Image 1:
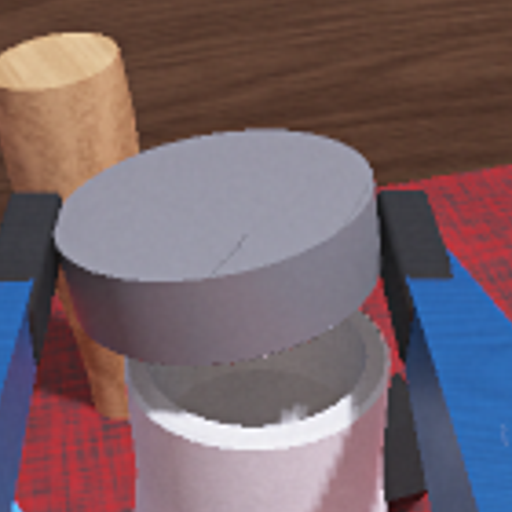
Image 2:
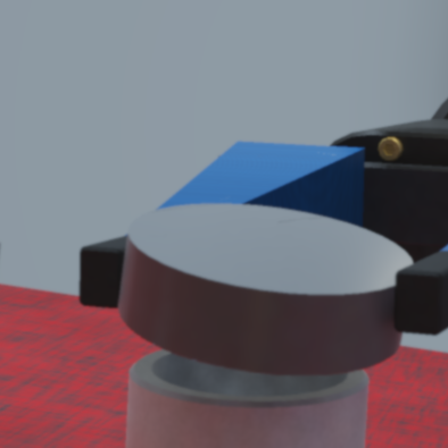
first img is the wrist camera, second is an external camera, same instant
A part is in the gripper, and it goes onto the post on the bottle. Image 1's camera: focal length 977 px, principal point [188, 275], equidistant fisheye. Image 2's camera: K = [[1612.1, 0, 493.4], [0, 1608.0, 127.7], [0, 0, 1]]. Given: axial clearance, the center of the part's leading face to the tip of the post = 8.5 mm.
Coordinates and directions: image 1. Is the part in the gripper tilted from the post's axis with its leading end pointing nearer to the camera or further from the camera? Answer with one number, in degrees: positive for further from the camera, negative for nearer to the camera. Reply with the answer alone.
-4.0

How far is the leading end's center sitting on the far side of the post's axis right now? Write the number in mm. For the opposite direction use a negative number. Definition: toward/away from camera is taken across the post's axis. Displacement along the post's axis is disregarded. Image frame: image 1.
5

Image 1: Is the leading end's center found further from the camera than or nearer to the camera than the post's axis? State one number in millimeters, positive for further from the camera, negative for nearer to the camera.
5

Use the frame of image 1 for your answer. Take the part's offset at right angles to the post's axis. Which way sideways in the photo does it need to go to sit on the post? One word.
right

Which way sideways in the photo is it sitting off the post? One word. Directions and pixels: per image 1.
left

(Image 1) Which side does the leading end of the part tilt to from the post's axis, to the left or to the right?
right

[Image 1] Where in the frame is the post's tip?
[256, 351]

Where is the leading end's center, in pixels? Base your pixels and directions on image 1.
[226, 274]

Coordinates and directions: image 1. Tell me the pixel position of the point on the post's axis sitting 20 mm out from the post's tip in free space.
[253, 217]

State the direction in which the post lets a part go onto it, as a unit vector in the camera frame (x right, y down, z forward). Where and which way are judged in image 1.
[0.06, 0.82, 0.56]

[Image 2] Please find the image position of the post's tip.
[250, 369]

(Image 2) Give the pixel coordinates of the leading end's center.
[261, 322]

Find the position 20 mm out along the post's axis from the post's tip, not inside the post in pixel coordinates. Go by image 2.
[257, 233]

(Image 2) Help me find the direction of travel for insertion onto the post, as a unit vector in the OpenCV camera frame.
[-0.07, 0.99, 0.10]

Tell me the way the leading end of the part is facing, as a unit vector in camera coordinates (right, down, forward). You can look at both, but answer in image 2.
[-0.17, 0.97, 0.20]

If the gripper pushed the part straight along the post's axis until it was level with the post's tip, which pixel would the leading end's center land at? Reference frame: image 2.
[258, 381]

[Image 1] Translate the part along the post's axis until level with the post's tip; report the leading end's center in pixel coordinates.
[228, 327]
